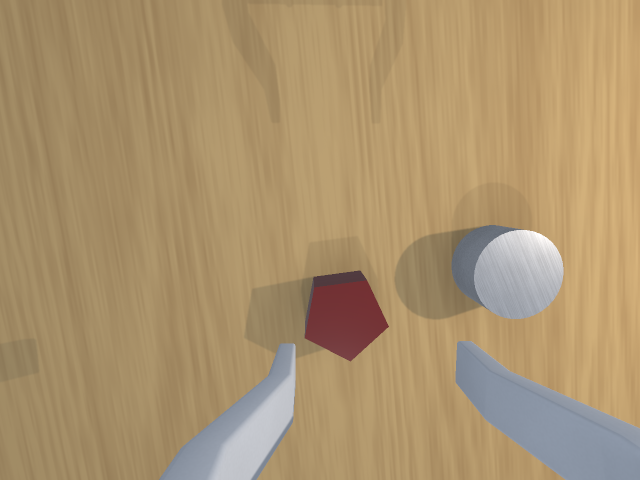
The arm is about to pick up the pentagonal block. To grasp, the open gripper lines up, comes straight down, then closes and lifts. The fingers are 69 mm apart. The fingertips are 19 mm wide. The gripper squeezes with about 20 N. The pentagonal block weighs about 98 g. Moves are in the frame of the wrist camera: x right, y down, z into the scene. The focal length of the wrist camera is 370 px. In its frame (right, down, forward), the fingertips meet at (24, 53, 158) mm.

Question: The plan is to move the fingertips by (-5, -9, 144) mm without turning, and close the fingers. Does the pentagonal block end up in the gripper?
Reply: Yes

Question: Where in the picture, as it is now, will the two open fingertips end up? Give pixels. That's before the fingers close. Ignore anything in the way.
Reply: (301, 293) and (385, 292)

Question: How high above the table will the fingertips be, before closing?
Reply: 21 mm
